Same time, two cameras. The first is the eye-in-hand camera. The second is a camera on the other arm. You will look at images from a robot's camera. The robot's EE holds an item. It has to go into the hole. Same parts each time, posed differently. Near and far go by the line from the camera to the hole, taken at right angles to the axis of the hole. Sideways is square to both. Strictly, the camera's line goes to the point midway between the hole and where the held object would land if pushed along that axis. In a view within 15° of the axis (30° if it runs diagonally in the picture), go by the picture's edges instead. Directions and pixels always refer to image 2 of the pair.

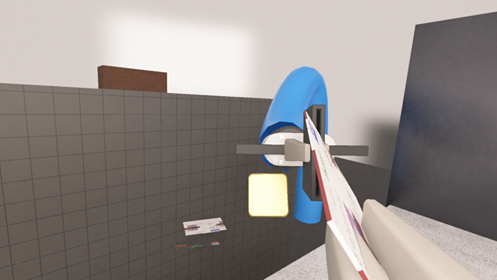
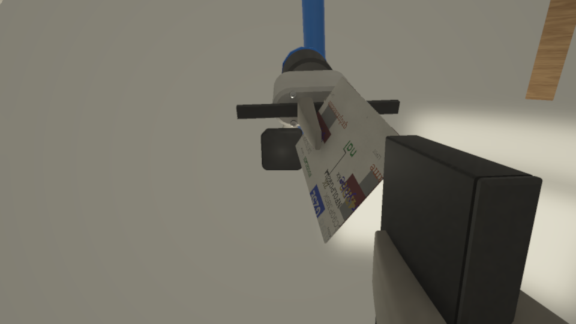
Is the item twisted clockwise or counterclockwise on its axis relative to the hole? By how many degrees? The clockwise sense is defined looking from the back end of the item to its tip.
31 degrees counterclockwise
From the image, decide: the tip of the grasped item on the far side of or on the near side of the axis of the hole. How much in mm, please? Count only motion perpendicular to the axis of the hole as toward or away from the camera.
0 mm
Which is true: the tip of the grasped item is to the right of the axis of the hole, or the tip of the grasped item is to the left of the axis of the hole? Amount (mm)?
0 mm
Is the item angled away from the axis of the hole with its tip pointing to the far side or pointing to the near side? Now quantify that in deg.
18 degrees to the far side
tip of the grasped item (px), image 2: [363, 200]
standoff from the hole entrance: 31 mm

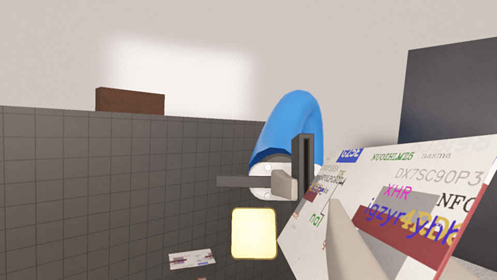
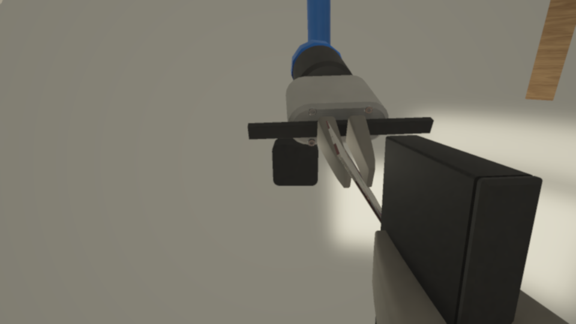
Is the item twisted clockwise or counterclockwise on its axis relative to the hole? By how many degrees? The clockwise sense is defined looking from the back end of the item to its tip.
32 degrees clockwise
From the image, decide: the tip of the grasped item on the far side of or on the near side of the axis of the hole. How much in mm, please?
2 mm to the near side
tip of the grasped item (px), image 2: [386, 229]
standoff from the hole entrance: 3 mm
